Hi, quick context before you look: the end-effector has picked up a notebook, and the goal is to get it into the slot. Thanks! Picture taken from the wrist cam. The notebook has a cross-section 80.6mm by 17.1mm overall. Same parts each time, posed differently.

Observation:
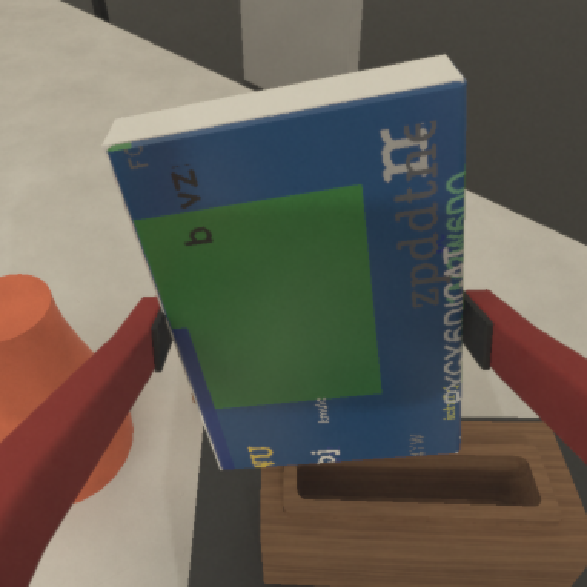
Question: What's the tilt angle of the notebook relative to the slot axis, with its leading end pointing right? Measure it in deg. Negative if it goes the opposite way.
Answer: 9.2
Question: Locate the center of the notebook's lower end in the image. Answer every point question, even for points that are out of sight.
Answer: [334, 442]
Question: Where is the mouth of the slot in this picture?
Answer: [412, 477]

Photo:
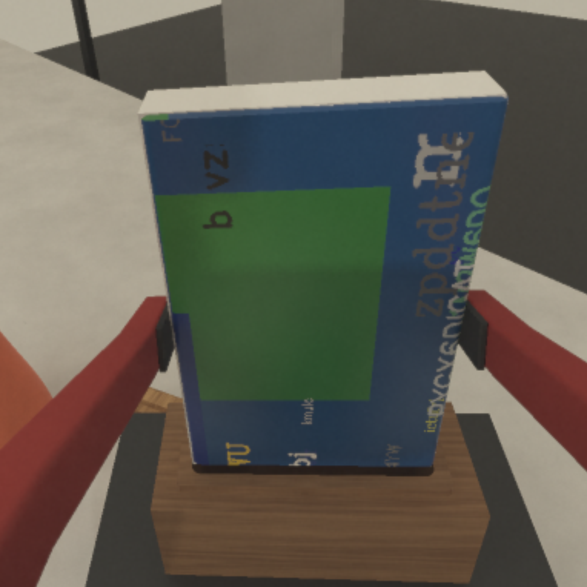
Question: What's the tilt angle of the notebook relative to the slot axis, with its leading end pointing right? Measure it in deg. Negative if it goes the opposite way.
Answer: 0.0
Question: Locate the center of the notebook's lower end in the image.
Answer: [309, 446]
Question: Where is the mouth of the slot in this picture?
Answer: [309, 452]

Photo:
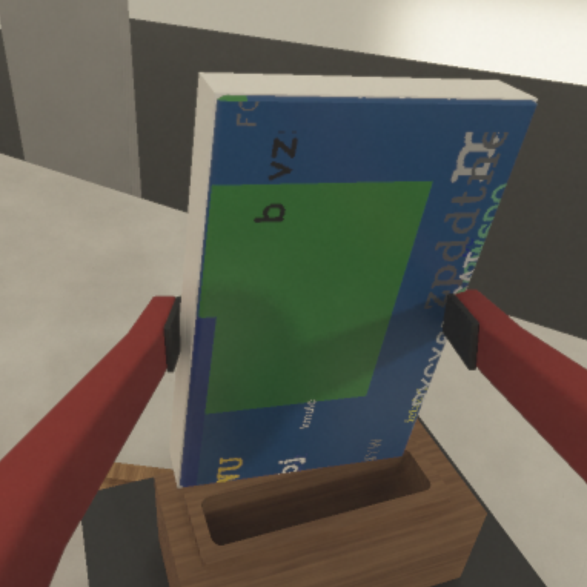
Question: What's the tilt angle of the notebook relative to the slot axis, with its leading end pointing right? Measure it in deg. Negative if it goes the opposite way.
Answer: -4.5
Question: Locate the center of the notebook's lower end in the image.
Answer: [288, 453]
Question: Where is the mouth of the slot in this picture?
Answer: [317, 493]

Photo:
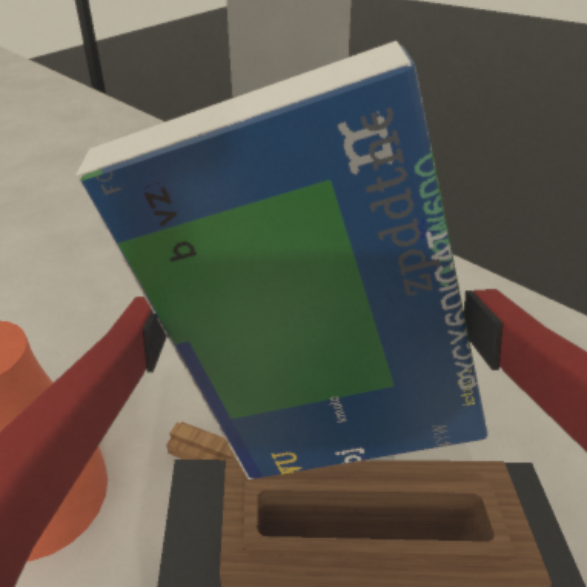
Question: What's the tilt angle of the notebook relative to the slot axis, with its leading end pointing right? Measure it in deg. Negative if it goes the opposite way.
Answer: 16.1
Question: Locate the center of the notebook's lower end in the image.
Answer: [359, 441]
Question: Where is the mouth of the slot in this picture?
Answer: [370, 514]

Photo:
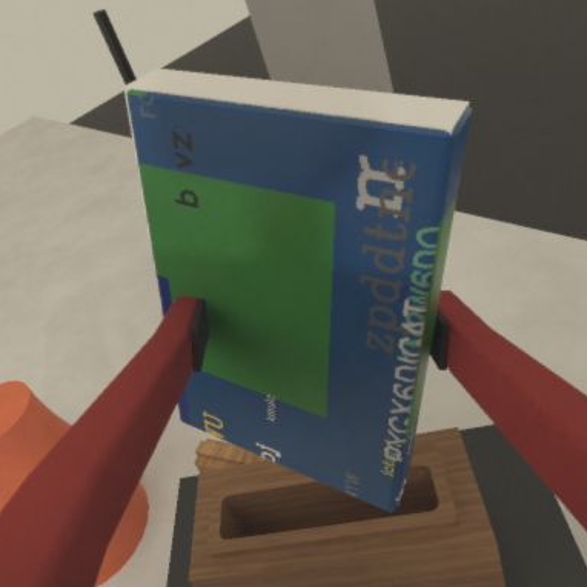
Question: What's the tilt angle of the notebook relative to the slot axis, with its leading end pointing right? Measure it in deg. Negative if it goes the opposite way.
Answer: -15.4
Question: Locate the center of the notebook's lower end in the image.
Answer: [286, 446]
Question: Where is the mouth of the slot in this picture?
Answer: [322, 502]

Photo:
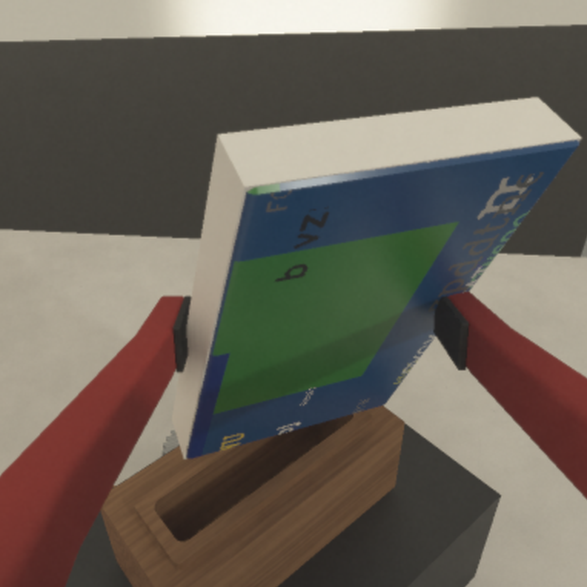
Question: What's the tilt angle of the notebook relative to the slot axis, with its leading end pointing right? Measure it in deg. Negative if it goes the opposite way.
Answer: -12.1
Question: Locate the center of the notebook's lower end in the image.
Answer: [282, 410]
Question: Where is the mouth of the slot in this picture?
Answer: [259, 458]

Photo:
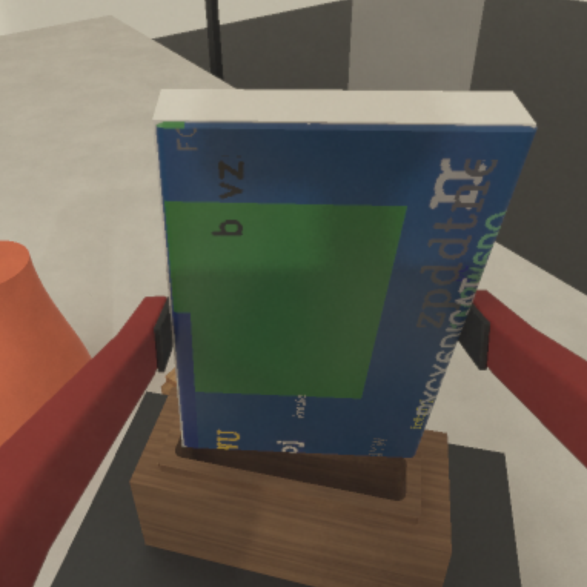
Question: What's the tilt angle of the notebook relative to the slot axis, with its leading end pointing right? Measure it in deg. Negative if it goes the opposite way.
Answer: -4.1
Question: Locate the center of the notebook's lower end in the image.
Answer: [296, 433]
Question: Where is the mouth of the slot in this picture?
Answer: [287, 456]

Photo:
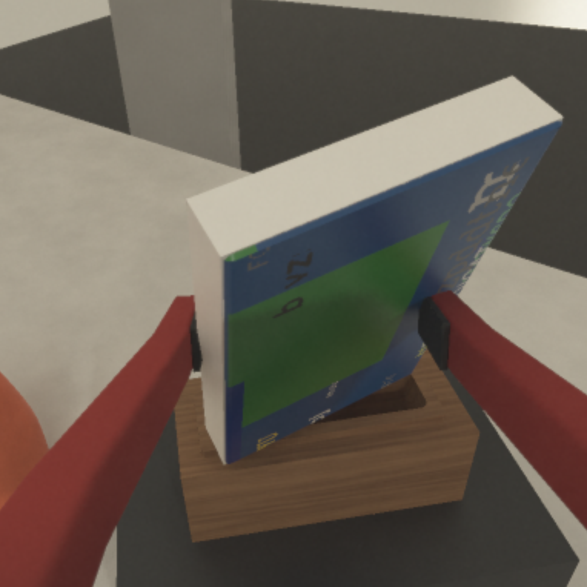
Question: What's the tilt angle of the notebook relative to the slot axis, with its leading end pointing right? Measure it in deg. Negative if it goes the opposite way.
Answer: -6.1
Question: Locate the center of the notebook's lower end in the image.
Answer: [311, 398]
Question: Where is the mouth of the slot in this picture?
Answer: [315, 403]
